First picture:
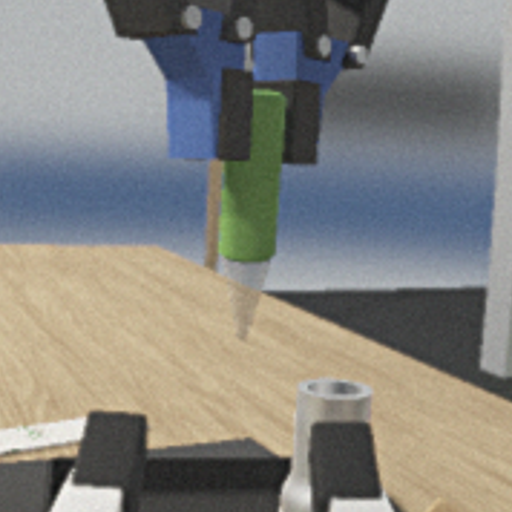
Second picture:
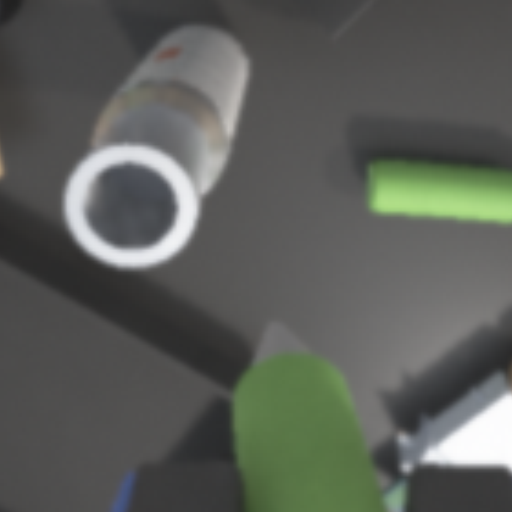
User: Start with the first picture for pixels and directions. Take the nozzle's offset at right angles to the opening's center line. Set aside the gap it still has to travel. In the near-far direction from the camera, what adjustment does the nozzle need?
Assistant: Move it farther from the camera.
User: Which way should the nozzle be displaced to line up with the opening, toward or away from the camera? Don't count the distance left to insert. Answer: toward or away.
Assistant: away
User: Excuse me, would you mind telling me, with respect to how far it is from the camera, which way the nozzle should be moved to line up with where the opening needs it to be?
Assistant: Farther from the camera
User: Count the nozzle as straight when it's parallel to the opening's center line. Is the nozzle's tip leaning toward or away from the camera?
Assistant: It's leaning away from the camera.
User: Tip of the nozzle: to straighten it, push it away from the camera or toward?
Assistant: Toward
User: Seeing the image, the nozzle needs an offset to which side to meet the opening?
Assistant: The right
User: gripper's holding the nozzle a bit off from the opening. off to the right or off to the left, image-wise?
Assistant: to the left
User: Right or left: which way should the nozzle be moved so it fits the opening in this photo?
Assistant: right
